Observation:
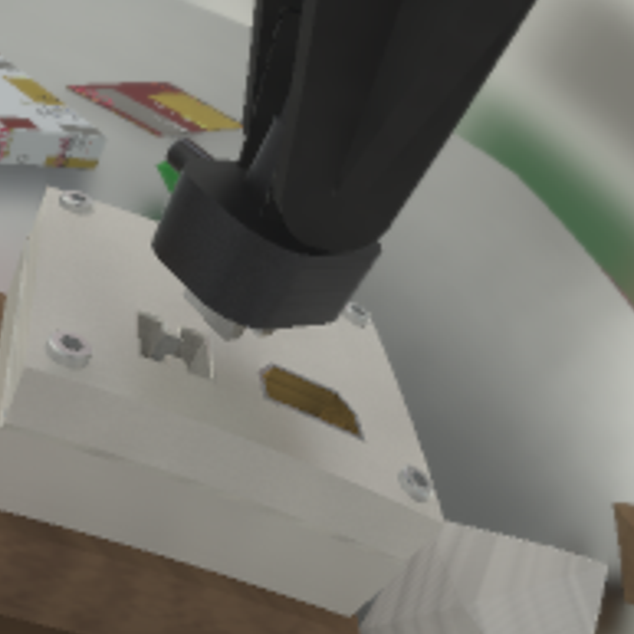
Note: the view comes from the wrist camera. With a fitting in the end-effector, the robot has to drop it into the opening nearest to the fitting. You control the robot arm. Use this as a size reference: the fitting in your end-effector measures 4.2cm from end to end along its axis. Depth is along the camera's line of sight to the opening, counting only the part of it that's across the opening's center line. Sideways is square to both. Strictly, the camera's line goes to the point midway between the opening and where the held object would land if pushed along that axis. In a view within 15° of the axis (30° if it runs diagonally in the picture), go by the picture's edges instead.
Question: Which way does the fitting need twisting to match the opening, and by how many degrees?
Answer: Clockwise, 37°
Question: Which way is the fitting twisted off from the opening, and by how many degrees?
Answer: Counterclockwise, 37°
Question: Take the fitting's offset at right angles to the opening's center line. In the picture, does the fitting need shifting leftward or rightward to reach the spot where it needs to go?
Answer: It needs shifting leftward.
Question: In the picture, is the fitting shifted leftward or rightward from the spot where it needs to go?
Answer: It's shifted rightward.
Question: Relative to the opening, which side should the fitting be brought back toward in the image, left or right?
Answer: Left
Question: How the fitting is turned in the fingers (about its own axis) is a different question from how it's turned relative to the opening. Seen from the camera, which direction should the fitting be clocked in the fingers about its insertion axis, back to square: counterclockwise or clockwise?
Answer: clockwise
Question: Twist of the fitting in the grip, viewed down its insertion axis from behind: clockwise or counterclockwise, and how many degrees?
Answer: Counterclockwise 31°
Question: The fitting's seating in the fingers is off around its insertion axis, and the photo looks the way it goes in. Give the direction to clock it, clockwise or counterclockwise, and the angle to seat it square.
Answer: clockwise, 31°
